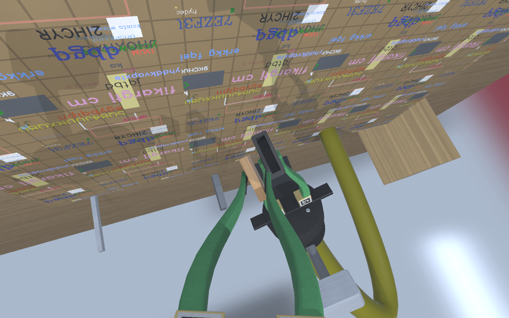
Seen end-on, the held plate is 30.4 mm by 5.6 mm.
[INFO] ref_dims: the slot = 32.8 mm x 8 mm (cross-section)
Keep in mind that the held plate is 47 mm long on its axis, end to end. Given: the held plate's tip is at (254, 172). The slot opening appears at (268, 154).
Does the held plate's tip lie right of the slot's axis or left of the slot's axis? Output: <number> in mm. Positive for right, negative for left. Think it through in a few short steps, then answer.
Leading end at (254, 172), slot at (268, 154)
Gap along the axis ≈ 2.6 mm
Pushed straight in, it lands at (254, 172)
Its miss has a component of 13.6 px left
Scale that way ≈ 1.2 px/mm
Offset = 13.6 / 1.2 = 11.3 mm
Answer: -11.3

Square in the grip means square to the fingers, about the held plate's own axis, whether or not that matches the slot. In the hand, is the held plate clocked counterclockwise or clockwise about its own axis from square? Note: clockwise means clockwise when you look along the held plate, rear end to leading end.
counterclockwise

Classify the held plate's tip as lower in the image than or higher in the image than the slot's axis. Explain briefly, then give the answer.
Leading end at (254, 172), slot at (268, 154)
Gap along the axis ≈ 2.6 mm
Pushed straight in, it lands at (254, 172)
Its miss has a component of 18.1 px down in the image
Scale that way ≈ 1.2 px/mm
Offset = 18.1 / 1.2 = 15.1 mm
Answer: lower

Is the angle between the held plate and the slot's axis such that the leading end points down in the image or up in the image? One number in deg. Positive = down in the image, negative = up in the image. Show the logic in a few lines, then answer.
Leading end at (254, 172)
30 mm back along its center line: (253, 176)
If it were straight, that would be at (250, 170)
The difference has a component of 6.1 px down in the image
At about 1.43 px/mm, that's 6.1 / 1.43 = 4.3 mm
Its rear end leans asin(4.3 / 30) = 8° that way, so its leading end points up in the image
Answer: -8

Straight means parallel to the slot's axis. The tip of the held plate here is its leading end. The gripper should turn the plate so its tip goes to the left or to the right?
So the tip goes to the right.
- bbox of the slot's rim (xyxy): [255, 134, 281, 174]
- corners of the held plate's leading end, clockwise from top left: (242, 157), (249, 154), (265, 187), (259, 190)
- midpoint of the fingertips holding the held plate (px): (256, 175)
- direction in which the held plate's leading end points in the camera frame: [0.01, -0.04, 1.00]
